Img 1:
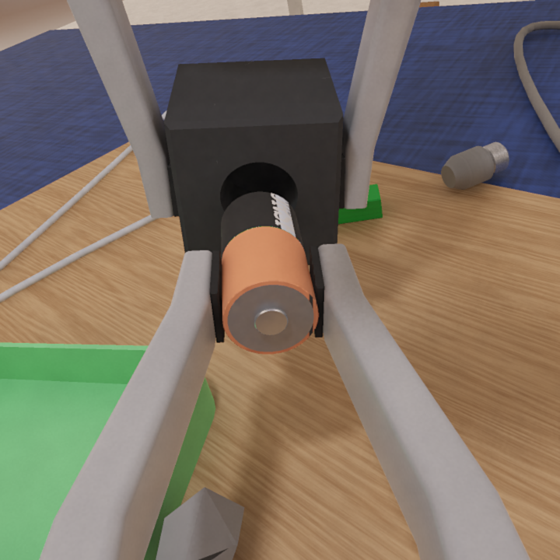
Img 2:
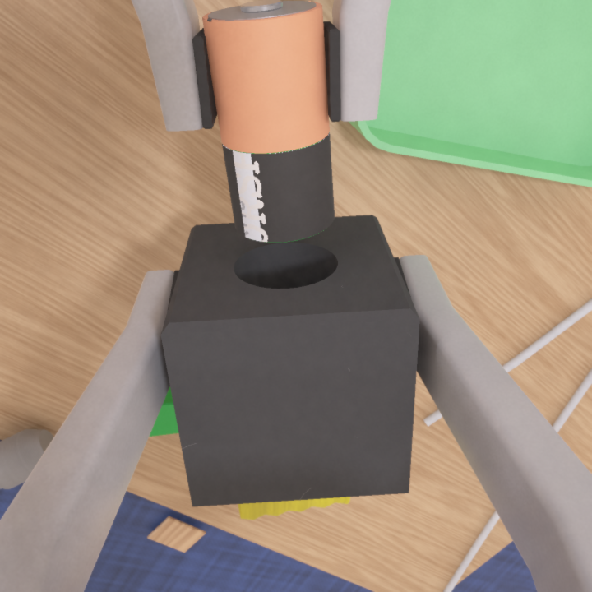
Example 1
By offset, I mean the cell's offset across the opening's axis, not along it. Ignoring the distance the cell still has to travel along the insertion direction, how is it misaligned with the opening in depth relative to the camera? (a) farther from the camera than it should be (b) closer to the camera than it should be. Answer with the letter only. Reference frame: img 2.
a
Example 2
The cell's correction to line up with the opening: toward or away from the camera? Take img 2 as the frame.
Toward
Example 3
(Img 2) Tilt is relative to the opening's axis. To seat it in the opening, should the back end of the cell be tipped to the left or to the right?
right
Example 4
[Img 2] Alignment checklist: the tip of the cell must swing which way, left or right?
left
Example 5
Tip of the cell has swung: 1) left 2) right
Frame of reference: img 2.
2
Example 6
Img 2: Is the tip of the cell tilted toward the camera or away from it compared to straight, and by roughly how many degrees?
Away from the camera, 3.3°
